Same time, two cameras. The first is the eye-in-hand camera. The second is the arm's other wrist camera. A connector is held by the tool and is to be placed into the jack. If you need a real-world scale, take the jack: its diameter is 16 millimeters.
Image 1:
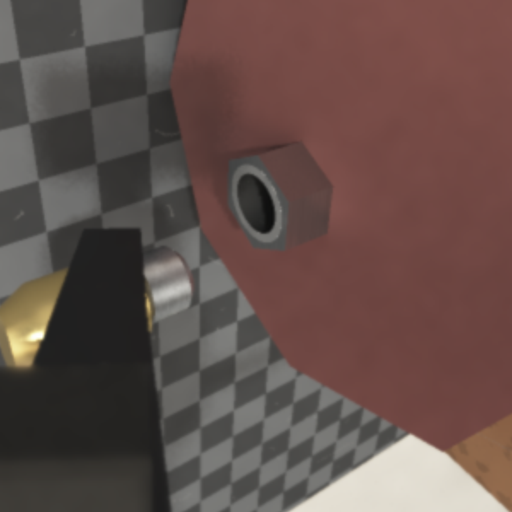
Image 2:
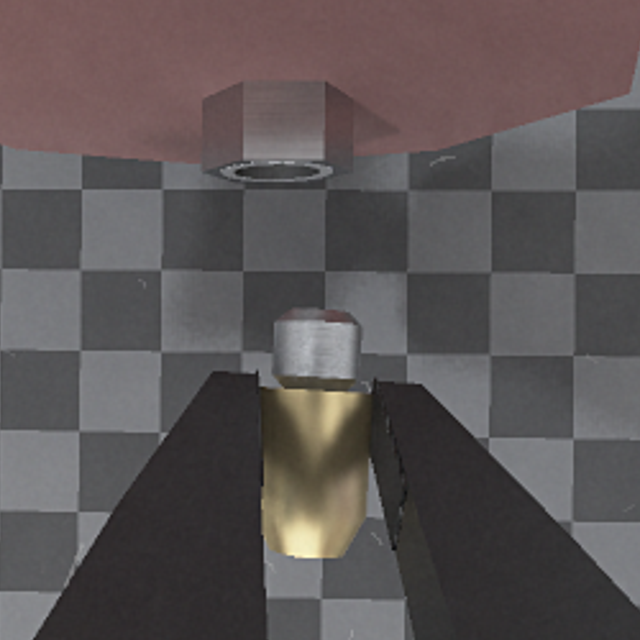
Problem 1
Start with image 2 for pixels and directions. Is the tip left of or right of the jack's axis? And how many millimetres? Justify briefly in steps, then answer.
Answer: Tip at (318, 311), jack at (276, 172)
Gap along the axis ≈ 26.0 mm
Pushed straight in, it lands at (320, 166)
Its miss has a component of 43.4 px right
Scale that way ≈ 5.57 px/mm
Offset = 43.4 / 5.57 = 7.8 mm
Final answer: right, 7.8 mm
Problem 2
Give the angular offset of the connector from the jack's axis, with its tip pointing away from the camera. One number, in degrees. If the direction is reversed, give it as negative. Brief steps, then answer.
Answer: If it were straight, the connector would be seen about 88° from end-on
It's seen about 85° from end-on
Its tail end leans 88 - 85 = 3° closer to the camera, so its tip points farther from the camera
Final answer: +3
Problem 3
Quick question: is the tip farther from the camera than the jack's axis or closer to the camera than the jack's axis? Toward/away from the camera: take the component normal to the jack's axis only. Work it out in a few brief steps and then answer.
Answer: Image 2: tip at (318, 311), jack at (276, 172)
Image 1: tip at (180, 274), jack at (255, 203)
Let g be the gap along the axis, d the offset away from image 2's camera, and s the offset to the right in image 2
s ≈ 7.8 mm
In image 2 it looks 24.6 mm out along the axis: 0.98 g + 0.18 d = 24.6
In image 1 it looks 9.5 mm across the axis (down is positive): -0.55 d + 0.84 s = 9.5
Solving: g = 26.1 mm, d = -5.4 mm
Final answer: closer
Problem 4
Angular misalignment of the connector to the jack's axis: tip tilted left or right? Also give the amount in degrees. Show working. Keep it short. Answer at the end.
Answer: Tip at (318, 311)
30 mm back along its center line: (309, 480)
If it were straight, that would be at (316, 480)
The difference has a component of 7.5 px left
At about 5.73 px/mm, that's 7.5 / 5.73 = 1.3 mm
Its tail end leans asin(1.3 / 30) = 2° that way, so its tip points right
Final answer: right, 2°
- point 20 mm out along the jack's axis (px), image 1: (188, 227)
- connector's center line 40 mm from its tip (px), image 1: (15, 339)
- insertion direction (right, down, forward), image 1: [0.88, -0.26, 0.40]
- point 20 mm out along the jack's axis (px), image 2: (275, 279)
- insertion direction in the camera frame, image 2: [0.01, -1.00, 0.00]
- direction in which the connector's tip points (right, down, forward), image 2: [0.06, -1.00, 0.05]
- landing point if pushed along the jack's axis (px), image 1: (269, 239)
